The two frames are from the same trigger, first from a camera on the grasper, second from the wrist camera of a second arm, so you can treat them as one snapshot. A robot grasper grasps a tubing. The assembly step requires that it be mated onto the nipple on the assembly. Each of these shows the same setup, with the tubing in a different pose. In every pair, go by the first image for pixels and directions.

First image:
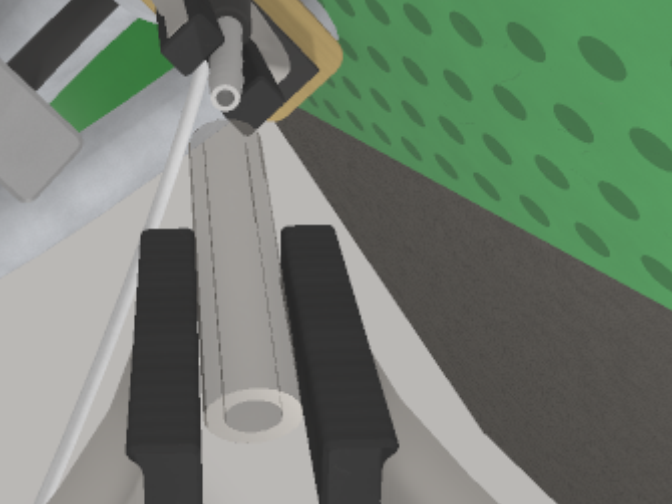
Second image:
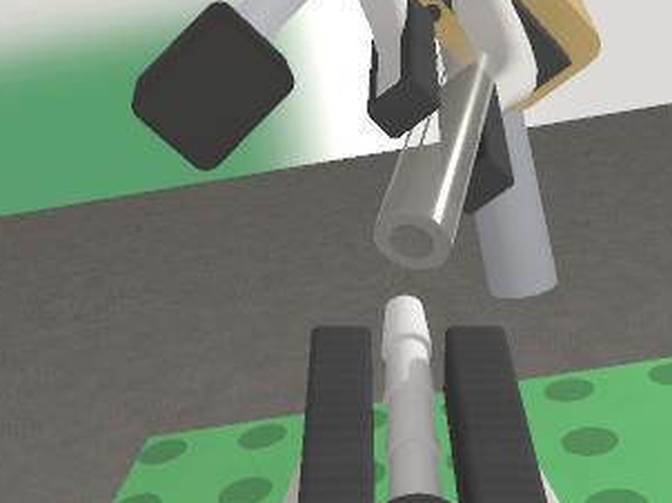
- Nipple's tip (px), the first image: (225, 98)

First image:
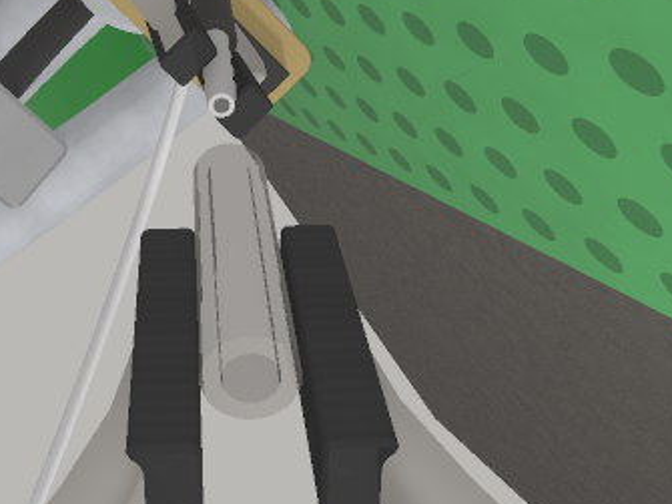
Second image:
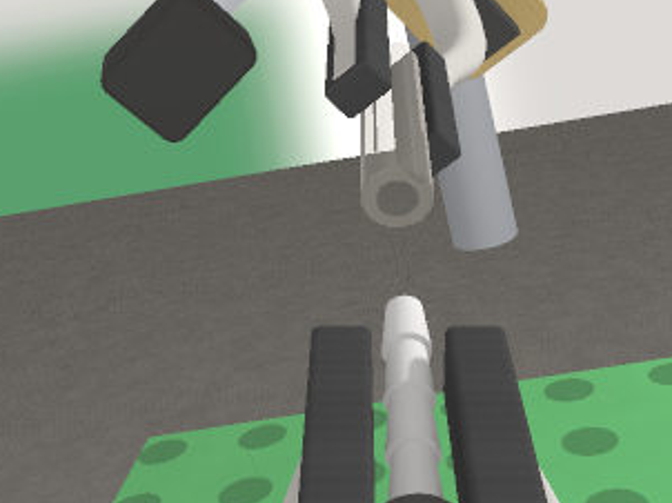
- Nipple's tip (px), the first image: (221, 105)
